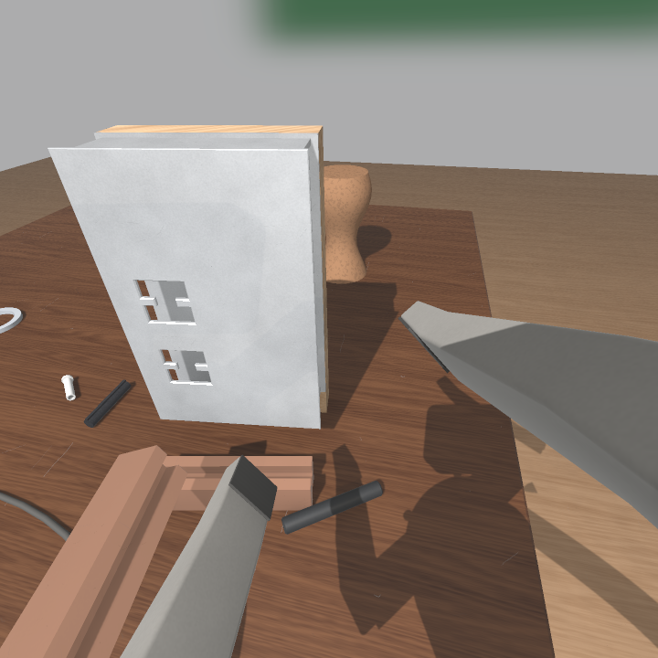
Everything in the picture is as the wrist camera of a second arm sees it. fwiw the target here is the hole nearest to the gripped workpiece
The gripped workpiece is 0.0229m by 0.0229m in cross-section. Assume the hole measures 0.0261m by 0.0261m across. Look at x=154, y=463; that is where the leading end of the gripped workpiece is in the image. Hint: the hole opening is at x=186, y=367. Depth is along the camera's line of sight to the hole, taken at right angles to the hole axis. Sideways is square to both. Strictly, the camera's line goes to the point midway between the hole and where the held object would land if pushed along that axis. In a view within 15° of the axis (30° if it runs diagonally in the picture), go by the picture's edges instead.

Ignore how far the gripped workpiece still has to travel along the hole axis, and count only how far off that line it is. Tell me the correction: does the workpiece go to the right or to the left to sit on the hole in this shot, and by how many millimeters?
To the left, 9.3 millimeters
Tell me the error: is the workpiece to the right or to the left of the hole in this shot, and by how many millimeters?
To the right, 9.3 millimeters
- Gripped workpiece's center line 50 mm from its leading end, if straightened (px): x=92, y=582
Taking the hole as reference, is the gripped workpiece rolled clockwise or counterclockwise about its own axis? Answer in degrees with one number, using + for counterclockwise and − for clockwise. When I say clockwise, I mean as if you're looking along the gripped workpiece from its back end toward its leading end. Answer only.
24
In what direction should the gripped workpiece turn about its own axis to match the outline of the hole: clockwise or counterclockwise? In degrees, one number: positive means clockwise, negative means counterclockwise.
24
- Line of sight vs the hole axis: 49°
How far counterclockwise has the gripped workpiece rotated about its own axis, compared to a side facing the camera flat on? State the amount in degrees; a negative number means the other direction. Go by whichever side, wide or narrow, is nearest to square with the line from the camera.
-35
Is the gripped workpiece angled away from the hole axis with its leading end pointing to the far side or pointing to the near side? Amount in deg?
0°
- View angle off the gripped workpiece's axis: 62°
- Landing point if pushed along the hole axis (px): x=202, y=370
